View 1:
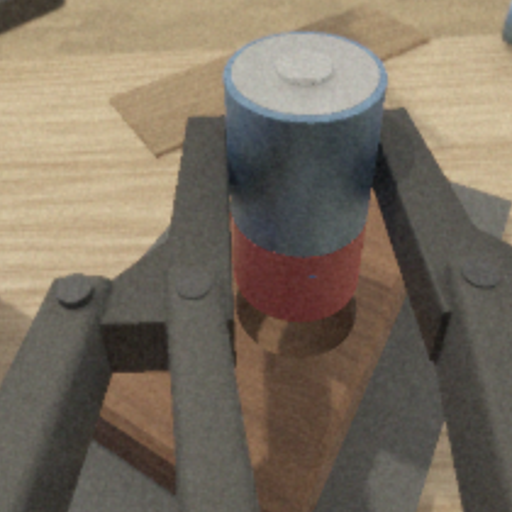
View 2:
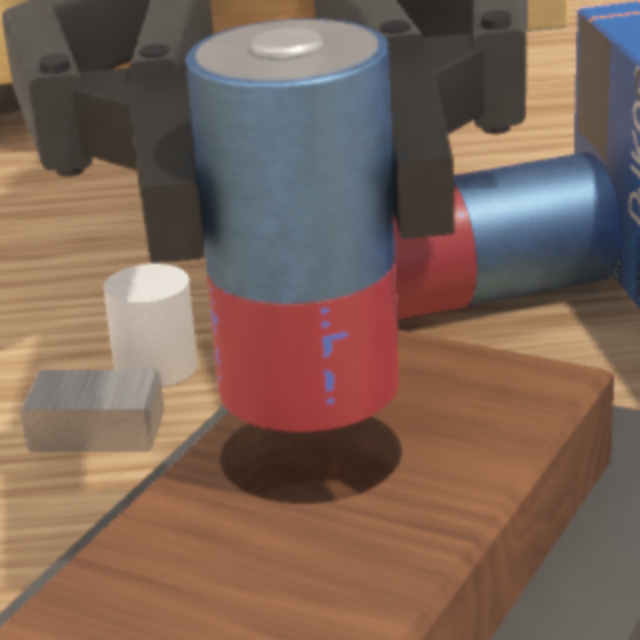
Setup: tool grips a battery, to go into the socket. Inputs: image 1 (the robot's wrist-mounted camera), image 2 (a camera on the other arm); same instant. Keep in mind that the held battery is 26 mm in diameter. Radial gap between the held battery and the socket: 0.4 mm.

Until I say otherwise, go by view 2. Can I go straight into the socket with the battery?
Yes. It's lined up and straight, so push it straight in.
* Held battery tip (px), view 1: (295, 269)
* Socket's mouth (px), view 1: (295, 302)
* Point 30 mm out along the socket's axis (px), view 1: (300, 208)
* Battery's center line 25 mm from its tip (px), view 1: (299, 183)
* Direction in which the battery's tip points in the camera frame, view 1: [0.05, 0.79, 0.61]
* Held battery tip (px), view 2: (308, 386)
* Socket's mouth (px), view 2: (310, 453)
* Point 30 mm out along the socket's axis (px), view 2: (298, 268)
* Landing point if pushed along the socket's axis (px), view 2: (312, 453)
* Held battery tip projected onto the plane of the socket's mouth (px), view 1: (293, 301)
